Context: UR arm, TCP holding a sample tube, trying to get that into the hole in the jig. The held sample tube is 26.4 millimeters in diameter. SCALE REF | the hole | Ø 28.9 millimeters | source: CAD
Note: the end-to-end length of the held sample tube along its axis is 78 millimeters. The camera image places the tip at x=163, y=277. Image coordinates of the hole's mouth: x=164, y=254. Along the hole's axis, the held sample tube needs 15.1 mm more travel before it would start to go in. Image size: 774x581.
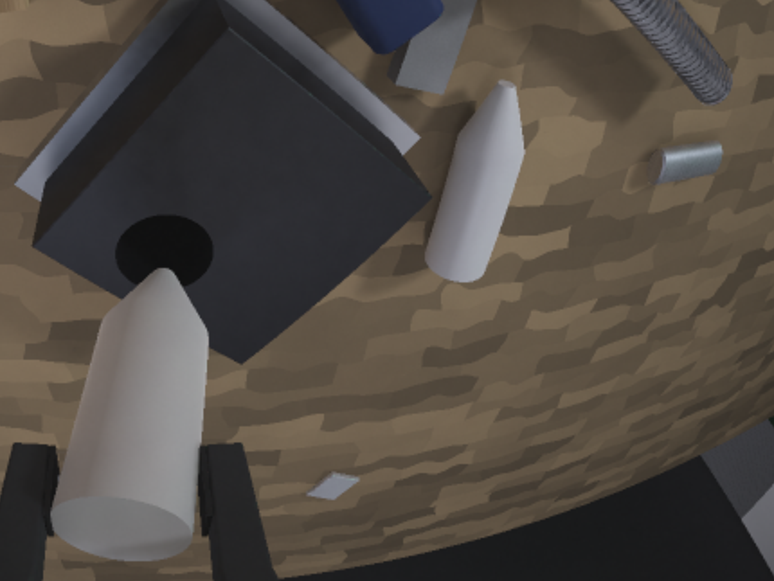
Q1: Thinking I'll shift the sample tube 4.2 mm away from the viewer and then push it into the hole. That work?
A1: No. Tilt the sample tube's rear end 8° to the right, pivoting on its tip. Then make that move, and push it straight in.
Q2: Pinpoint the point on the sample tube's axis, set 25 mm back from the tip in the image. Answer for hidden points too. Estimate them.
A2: x=153, y=341
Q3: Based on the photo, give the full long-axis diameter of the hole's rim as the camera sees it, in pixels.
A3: 98
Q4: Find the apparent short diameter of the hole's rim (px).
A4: 76
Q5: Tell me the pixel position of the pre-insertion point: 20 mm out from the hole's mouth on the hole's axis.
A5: x=168, y=300
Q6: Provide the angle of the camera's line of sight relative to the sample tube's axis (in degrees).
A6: 40
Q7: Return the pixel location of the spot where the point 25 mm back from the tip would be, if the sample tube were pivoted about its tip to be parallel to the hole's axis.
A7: x=168, y=343
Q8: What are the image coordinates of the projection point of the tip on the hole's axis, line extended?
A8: x=167, y=288
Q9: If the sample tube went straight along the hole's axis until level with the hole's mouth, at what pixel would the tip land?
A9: x=161, y=243
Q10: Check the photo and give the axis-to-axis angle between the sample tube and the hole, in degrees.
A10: 8
